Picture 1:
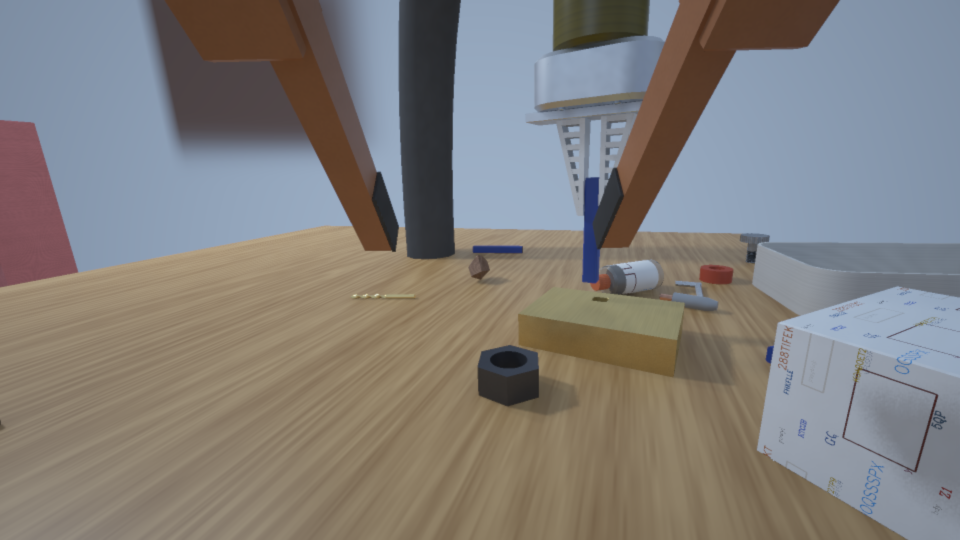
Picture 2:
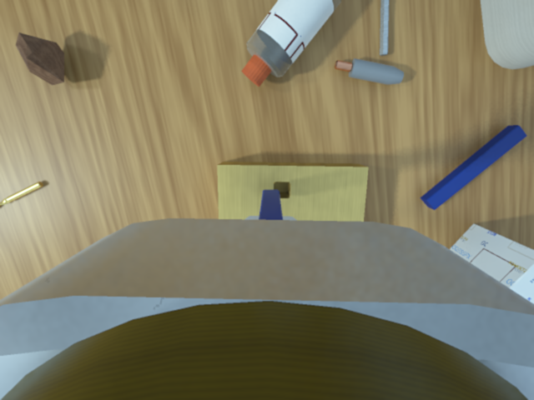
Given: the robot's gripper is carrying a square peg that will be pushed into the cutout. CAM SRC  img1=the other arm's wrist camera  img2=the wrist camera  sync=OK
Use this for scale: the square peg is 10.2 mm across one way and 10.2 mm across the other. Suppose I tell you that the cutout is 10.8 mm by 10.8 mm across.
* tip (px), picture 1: (590, 281)
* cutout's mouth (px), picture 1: (600, 299)
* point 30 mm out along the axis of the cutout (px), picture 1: (601, 259)
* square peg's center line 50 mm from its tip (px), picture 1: (592, 212)
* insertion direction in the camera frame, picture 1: [0.03, 0.97, 0.24]
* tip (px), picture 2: (270, 197)
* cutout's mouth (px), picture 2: (281, 190)
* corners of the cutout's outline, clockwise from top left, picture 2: (273, 181), (290, 182), (289, 198), (273, 198)
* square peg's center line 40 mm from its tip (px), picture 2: (270, 217)
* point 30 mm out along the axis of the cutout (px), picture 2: (283, 200)
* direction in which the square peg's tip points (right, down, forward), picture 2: [0.01, -0.23, 0.97]
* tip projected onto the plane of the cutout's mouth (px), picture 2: (270, 193)
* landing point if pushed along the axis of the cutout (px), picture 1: (589, 298)
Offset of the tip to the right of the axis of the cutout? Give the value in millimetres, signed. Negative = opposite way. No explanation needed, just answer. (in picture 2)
-7.1
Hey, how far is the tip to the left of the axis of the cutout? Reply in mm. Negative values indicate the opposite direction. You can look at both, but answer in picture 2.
+7.1
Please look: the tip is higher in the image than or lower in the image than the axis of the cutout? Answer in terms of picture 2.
lower
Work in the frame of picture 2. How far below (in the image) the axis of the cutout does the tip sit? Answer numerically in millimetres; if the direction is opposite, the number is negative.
+2.1
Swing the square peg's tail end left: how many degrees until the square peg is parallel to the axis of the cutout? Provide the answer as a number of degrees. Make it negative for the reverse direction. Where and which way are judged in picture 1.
0
